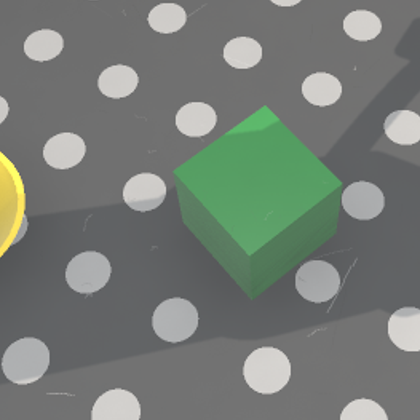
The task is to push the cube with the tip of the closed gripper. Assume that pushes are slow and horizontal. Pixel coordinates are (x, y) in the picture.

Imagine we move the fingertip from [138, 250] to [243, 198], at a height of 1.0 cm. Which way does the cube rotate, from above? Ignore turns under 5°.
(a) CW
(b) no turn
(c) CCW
a

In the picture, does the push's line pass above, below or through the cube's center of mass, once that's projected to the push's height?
Above it

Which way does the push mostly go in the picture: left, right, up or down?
right
